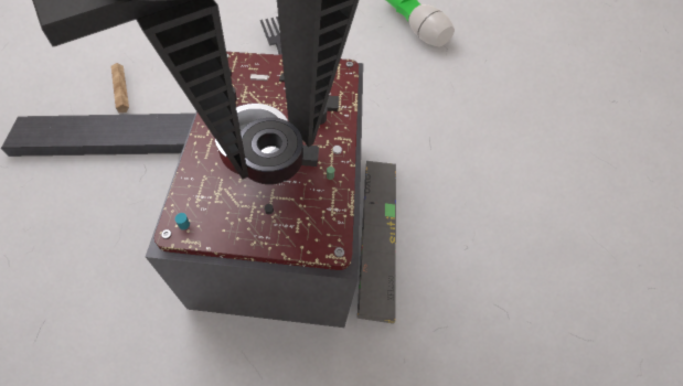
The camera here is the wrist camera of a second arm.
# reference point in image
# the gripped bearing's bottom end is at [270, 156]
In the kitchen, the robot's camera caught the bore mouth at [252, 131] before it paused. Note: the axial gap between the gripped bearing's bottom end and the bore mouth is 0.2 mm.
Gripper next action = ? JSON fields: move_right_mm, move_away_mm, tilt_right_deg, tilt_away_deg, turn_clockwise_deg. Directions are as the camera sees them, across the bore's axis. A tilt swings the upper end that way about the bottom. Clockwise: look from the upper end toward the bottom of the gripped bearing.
{"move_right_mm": -6.8, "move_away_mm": 16.2, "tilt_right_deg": 0, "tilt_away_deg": 0, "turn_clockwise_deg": 0}

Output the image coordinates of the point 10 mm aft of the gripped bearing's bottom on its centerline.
[269, 143]

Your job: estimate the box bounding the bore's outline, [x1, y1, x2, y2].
[221, 108, 283, 157]

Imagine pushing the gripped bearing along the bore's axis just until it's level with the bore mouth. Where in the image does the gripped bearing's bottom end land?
[271, 157]

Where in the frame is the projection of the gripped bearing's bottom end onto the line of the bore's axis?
[252, 131]

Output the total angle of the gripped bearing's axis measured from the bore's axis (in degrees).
0°

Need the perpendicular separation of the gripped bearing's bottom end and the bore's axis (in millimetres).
17.6 mm
